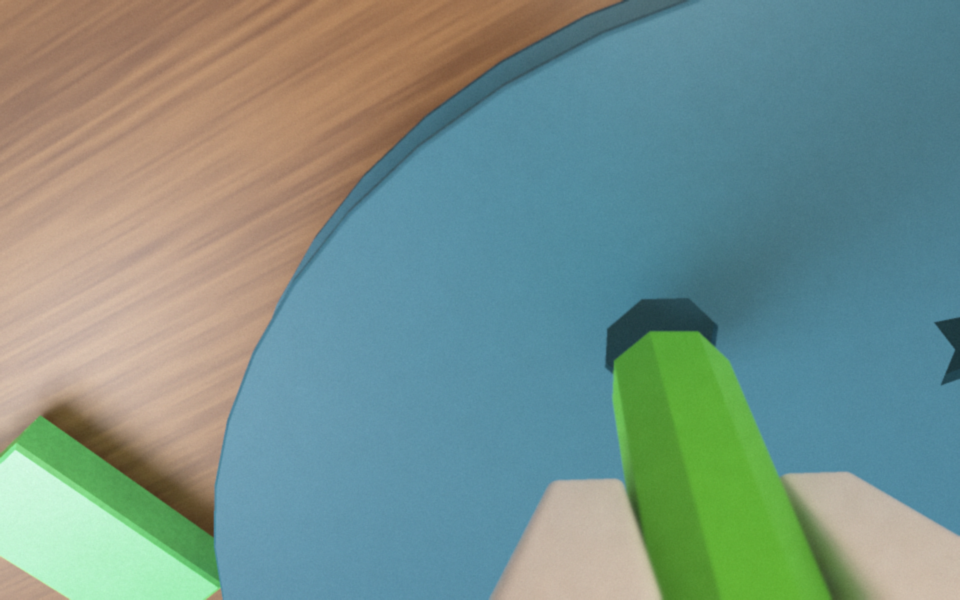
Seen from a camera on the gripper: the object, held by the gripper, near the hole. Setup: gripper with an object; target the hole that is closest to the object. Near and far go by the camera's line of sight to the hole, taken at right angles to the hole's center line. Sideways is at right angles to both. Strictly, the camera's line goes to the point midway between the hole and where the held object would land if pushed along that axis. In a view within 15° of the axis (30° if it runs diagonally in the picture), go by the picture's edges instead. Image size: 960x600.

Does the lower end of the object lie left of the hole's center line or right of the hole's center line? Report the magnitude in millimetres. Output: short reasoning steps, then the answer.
Tip at (669, 380), hole at (660, 347)
Gap along the axis ≈ 8.2 mm
Pushed straight in, it lands at (655, 344)
Its miss has a component of 4.0 px left
Scale that way ≈ 8.19 px/mm
Offset = 4.0 / 8.19 = 0.5 mm
Final answer: Left, 0.5 mm
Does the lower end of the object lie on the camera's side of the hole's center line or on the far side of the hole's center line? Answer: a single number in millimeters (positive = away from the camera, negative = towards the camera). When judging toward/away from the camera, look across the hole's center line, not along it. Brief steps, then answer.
Tip at (669, 380), hole at (660, 347)
Gap along the axis ≈ 8.2 mm
Pushed straight in, it lands at (655, 344)
Its miss has a component of 4.6 px towards the camera
Scale that way ≈ 6.8 px/mm
Offset = 4.6 / 6.8 = 0.7 mm
Final answer: -0.7
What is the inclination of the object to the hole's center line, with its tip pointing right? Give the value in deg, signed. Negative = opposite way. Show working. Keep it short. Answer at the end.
Tip at (669, 380)
30 mm back along its center line: (726, 582)
If it were straight, that would be at (750, 586)
The difference has a component of 20.8 px left
At about 12.7 px/mm, that's 20.8 / 12.7 = 1.6 mm
Its back end leans asin(1.6 / 30) = 3° that way, so its tip points right
Final answer: 3
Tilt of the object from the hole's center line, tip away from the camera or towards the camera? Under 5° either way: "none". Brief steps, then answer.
Tip at (669, 380)
30 mm back along its center line: (726, 582)
If it were straight, that would be at (750, 586)
The difference has a component of 10.5 px towards the camera
At about 8.85 px/mm, that's 10.5 / 8.85 = 1.2 mm
Its back end leans asin(1.2 / 30) = 2° that way, so its tip points away from the camera
Final answer: none
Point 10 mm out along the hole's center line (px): (679, 392)
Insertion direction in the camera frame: [0.00, -0.46, 0.89]
